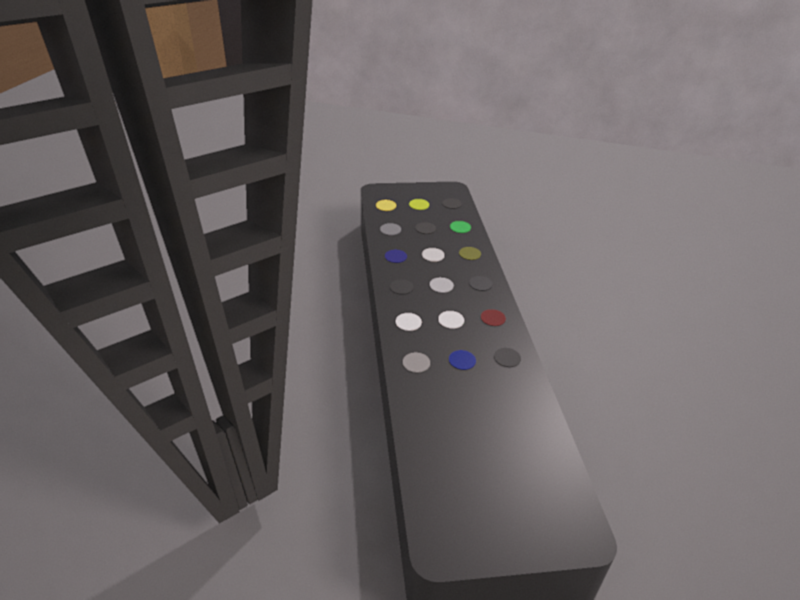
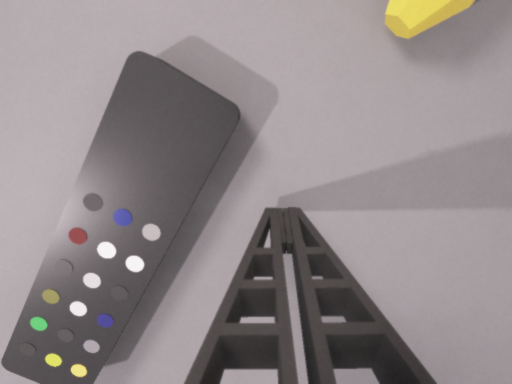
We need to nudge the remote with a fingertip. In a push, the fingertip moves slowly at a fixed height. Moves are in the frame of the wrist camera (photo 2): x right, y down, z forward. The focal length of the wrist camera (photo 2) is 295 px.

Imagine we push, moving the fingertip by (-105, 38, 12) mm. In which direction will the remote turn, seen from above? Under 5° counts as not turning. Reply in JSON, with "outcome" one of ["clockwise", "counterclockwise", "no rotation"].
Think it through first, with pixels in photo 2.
The push goes from (282, 213) to (49, 294).
In photo 2, it goes mostly left.
The center of mass is at (112, 247).
The push's line passes below the center of mass.
Pushing left, below the center of mass, turns it clockwise.
Answer: {"outcome": "clockwise"}

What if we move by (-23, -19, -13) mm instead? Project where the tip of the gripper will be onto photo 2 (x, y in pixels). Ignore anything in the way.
(223, 165)

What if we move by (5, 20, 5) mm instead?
(291, 258)
